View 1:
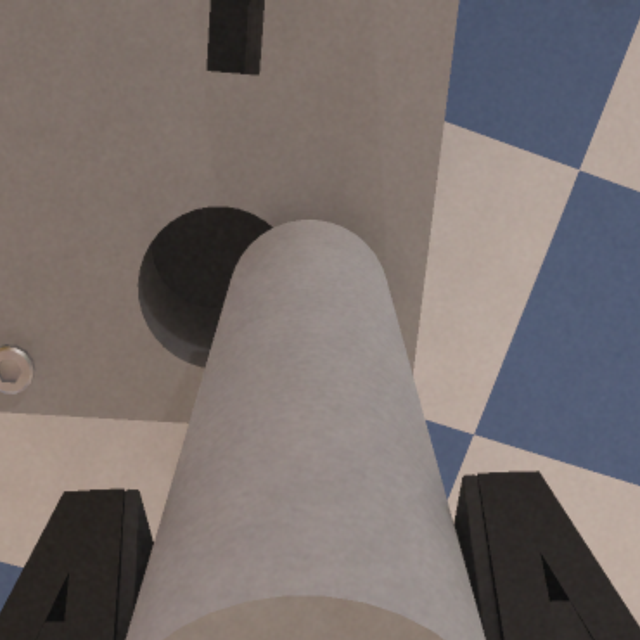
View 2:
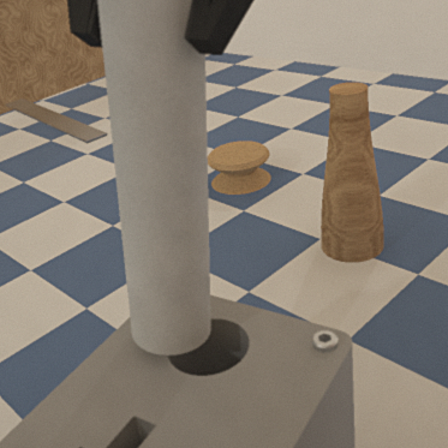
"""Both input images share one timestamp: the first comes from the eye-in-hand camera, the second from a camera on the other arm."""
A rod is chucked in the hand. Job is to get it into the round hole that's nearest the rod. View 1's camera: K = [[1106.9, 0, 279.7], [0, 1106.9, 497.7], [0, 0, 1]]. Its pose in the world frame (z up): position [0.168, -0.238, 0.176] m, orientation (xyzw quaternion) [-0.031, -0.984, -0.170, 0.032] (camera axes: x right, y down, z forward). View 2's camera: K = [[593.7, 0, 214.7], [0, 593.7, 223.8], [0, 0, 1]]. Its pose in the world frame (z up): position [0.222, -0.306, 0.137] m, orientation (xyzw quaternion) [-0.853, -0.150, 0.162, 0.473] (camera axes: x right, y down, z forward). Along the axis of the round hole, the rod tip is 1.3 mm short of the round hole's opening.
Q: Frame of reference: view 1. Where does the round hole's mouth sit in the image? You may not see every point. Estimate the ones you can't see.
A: (219, 289)
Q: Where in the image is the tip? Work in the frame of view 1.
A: (308, 300)
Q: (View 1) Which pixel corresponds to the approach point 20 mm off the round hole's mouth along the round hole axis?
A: (223, 320)
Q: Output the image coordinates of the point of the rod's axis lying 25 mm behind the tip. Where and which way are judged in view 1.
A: (307, 364)
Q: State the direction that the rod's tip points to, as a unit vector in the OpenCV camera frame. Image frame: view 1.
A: [0.03, -0.41, 0.91]
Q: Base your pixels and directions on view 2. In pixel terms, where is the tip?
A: (171, 328)
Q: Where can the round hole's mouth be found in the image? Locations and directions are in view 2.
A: (208, 345)
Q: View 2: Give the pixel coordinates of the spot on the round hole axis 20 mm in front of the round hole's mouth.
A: (194, 274)
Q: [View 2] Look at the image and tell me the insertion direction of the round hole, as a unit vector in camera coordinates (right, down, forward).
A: [0.14, 0.86, 0.50]
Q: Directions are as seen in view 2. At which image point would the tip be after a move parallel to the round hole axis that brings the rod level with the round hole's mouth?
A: (172, 332)
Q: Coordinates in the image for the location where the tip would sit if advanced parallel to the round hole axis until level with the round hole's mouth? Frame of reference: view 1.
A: (307, 299)
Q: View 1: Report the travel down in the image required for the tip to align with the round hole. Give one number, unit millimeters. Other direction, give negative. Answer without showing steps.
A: -1.2
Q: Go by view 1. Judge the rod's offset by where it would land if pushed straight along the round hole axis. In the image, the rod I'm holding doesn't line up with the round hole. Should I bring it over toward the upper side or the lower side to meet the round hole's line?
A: upper
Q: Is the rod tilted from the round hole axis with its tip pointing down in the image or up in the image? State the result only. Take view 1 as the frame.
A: up
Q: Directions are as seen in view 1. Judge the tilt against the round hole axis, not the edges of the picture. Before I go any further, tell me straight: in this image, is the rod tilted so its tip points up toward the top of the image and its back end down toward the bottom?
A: Yes
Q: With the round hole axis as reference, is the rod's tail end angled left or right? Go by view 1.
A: left
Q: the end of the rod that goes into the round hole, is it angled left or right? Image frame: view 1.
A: right
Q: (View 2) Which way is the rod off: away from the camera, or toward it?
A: away
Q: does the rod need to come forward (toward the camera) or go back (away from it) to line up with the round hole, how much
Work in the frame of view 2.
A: forward, 7.2 mm
